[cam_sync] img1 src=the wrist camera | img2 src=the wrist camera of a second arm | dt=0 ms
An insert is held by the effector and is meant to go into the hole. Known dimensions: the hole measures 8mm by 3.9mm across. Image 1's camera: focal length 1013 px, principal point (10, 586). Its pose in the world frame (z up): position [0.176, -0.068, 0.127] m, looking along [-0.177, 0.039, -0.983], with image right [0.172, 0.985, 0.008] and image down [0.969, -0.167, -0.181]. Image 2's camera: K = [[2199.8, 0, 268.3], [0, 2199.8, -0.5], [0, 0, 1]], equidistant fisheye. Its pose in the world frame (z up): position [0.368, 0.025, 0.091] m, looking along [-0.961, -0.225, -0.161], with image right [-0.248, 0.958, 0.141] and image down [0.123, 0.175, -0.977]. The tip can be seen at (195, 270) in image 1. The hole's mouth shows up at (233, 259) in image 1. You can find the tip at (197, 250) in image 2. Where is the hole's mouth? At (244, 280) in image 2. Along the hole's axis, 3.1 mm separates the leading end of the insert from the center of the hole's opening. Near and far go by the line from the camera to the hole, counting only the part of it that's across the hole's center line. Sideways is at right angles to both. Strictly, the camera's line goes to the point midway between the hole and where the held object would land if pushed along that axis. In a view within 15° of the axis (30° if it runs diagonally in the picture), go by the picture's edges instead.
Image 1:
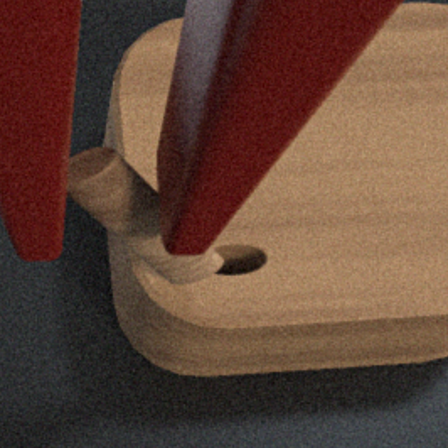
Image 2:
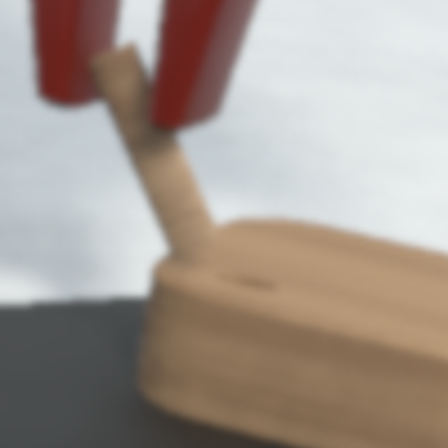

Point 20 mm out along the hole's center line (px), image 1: (278, 158)
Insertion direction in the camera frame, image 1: [-0.01, 0.18, 0.98]
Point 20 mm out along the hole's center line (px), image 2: (268, 118)
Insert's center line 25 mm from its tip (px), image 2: (113, 57)
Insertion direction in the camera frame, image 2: [-0.14, 0.98, 0.16]
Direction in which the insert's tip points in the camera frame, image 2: [0.41, 0.91, -0.06]
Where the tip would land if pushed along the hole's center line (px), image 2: (194, 275)
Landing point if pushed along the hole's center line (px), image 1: (190, 282)
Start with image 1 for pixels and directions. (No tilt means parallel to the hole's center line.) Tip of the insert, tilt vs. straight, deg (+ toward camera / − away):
-17°
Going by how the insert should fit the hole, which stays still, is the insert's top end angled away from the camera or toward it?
The top end is angled 17 degrees toward the camera.
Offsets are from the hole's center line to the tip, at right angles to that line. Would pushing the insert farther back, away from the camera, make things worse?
No
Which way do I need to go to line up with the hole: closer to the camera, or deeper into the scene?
Deeper into the scene.
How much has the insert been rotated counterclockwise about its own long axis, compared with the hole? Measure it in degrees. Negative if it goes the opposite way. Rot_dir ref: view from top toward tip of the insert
-2
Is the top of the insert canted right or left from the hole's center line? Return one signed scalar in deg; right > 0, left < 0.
-31
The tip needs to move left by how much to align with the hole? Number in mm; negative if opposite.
-3.6
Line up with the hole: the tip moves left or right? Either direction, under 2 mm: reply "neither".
Right
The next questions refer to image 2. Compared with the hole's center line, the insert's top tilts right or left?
Left
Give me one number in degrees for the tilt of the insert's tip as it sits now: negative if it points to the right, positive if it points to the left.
-32°
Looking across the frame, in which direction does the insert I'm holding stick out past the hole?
To the left.
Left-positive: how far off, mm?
6.0 mm
